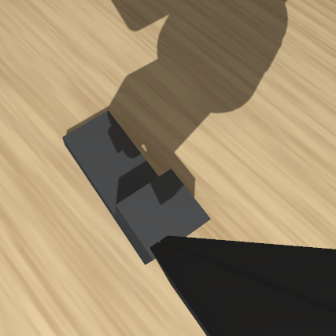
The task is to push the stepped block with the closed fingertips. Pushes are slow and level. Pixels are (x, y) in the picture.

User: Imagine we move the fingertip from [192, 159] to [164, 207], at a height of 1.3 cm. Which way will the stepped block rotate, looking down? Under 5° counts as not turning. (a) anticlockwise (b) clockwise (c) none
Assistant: b
